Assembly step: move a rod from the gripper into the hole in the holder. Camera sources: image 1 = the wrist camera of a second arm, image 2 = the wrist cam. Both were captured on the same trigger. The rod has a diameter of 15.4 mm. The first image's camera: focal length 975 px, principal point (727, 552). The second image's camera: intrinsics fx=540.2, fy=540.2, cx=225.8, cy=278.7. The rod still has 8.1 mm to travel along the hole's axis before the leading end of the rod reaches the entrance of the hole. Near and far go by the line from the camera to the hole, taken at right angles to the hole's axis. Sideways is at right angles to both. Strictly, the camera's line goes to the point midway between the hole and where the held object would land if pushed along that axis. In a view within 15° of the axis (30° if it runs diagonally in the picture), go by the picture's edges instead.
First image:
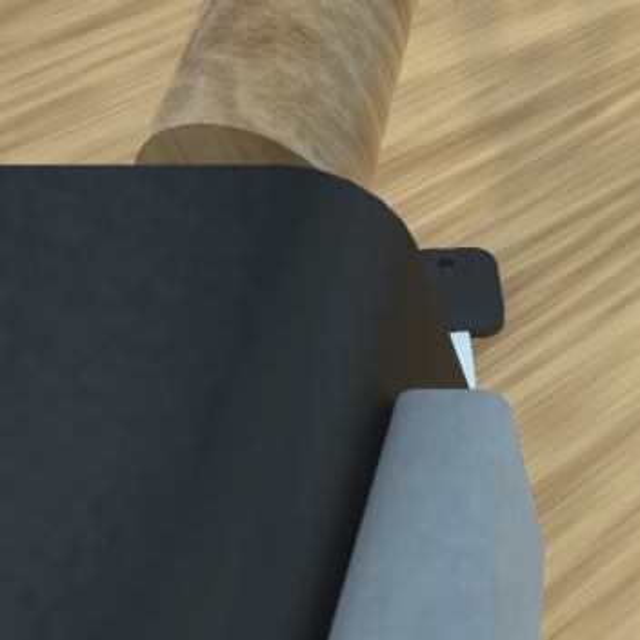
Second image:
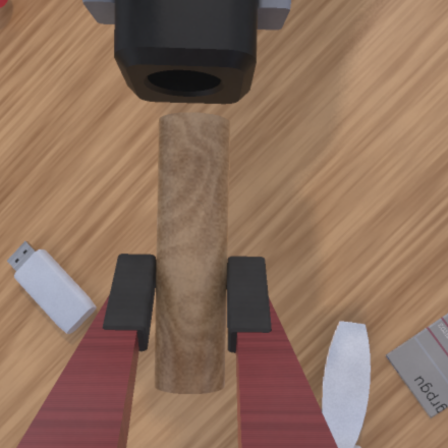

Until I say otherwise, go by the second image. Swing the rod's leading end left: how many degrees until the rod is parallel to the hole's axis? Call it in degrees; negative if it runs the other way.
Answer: 0.0

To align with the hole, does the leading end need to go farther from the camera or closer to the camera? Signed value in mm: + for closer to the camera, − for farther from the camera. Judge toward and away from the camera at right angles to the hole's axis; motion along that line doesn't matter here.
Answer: -0.5

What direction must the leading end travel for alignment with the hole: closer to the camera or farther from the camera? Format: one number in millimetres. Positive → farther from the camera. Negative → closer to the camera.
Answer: 0.5

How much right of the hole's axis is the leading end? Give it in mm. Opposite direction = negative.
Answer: 2.4

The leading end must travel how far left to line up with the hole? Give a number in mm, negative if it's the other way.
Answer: 2.4

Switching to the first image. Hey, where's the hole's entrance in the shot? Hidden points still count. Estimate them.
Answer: (258, 297)

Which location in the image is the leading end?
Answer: (249, 211)

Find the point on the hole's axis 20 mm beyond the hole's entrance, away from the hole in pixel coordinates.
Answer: (315, 112)

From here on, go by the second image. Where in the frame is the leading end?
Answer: (194, 122)

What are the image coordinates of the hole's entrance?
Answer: (184, 84)

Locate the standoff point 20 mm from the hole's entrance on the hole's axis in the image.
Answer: (182, 177)

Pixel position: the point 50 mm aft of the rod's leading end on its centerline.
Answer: (190, 353)

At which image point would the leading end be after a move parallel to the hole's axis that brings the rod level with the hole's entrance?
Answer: (195, 83)

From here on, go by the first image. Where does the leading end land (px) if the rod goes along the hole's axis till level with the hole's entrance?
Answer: (222, 293)
